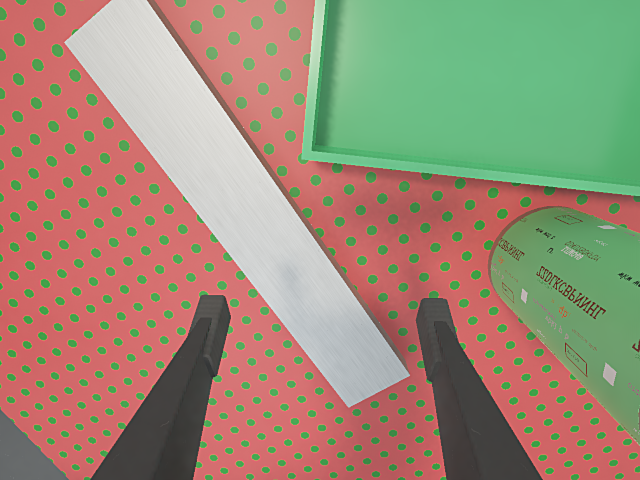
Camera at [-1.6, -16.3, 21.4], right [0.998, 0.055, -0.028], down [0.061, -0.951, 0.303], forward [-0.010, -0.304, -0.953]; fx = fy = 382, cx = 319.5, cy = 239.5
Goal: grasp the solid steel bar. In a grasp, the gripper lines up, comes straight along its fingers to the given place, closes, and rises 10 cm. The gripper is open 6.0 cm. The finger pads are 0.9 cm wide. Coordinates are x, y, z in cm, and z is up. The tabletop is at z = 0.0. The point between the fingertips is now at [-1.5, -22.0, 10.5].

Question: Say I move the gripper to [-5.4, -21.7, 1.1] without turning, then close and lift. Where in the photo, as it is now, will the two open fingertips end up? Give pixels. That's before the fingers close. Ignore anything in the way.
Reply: [202, 216] and [310, 217]

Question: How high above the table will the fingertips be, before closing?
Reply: 1.1 cm

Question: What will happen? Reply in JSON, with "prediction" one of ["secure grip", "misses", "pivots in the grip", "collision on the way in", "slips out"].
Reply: {"prediction": "collision on the way in"}

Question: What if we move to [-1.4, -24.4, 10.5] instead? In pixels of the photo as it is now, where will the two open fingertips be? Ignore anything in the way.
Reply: [234, 370] and [412, 374]

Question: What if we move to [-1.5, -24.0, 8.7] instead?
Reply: [241, 332] and [400, 335]

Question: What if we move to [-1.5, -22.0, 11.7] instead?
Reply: [217, 326] and [427, 330]

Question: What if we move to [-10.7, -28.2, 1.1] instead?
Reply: [119, 316] and [217, 317]
